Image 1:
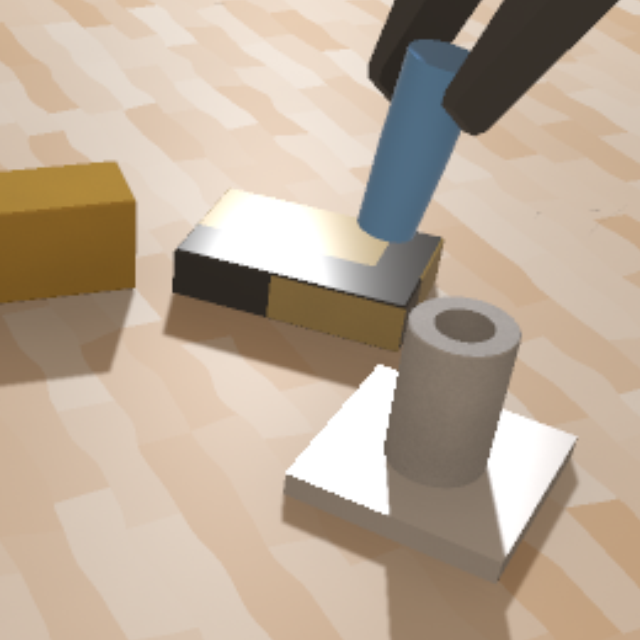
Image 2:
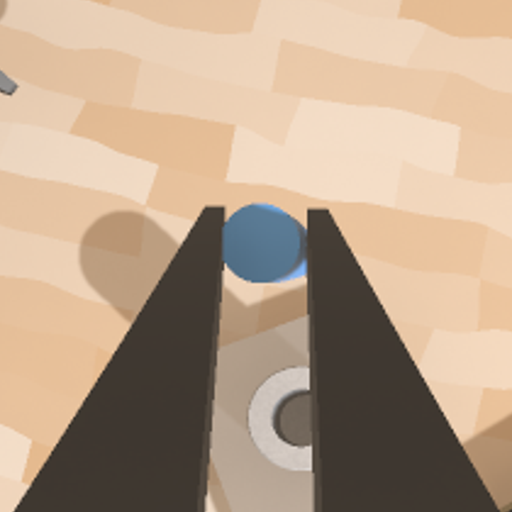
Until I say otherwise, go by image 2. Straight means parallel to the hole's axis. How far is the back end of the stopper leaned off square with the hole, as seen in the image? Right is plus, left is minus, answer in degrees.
-6°
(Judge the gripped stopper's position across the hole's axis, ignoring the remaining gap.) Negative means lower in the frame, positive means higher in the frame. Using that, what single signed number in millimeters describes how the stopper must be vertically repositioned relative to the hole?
-29.7 mm
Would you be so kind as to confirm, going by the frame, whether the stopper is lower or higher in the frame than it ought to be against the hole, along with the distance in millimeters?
Higher, 29.7 mm
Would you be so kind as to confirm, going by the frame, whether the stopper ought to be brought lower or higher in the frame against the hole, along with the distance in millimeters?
Lower, 29.7 mm
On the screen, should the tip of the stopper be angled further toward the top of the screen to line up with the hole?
No
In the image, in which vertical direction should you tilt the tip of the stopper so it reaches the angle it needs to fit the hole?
Down
